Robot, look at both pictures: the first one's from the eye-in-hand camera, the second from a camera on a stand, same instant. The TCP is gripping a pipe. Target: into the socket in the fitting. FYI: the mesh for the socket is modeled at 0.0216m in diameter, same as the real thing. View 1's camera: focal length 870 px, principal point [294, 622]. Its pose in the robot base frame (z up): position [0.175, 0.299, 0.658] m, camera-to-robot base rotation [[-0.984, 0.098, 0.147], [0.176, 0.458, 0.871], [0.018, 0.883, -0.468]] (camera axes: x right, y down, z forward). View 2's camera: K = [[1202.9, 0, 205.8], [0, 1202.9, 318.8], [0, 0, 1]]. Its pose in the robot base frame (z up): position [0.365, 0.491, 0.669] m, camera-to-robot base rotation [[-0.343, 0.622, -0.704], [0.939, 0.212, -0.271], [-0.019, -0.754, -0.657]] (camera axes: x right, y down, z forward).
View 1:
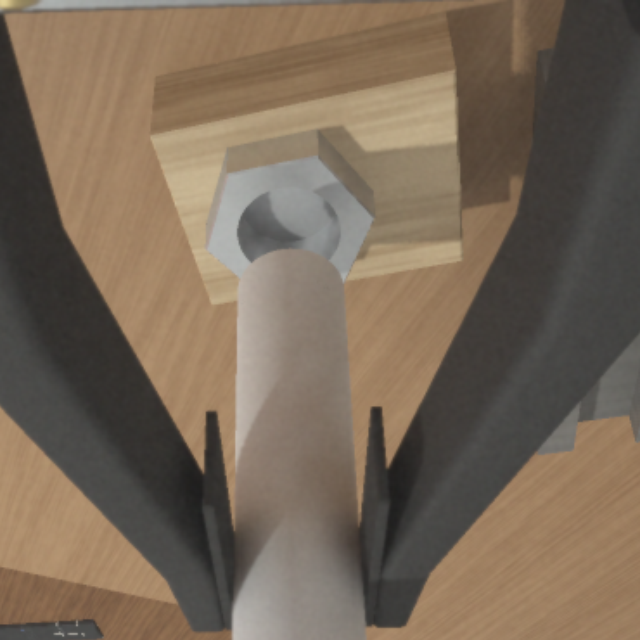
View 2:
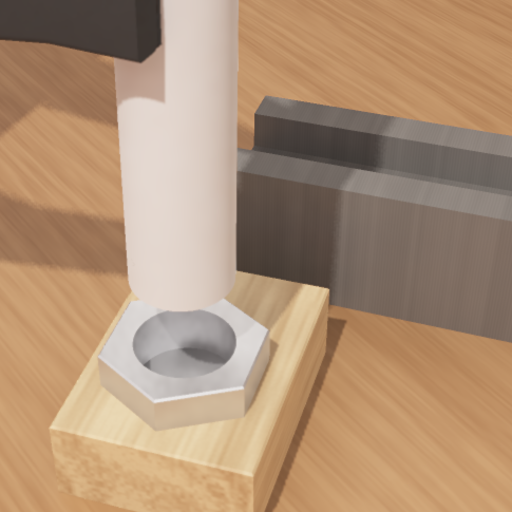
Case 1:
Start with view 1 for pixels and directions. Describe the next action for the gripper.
It's lined up and straight, so push it straight in.
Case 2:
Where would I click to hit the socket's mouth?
[289, 234]
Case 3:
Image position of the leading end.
[291, 293]
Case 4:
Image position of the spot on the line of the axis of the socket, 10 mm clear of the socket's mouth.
[289, 267]
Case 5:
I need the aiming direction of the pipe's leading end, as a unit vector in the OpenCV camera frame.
[-0.02, -0.89, 0.46]
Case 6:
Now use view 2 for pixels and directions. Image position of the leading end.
[181, 276]
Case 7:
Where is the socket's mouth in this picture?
[184, 342]
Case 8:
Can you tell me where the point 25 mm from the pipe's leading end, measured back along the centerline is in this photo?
[179, 171]
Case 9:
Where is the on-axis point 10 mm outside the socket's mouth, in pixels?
[183, 305]
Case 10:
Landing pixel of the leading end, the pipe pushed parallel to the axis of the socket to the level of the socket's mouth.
[184, 341]
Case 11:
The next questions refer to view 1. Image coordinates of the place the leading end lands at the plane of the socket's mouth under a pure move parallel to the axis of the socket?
[289, 234]
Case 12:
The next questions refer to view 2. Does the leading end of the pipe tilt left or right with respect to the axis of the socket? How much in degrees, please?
1° left
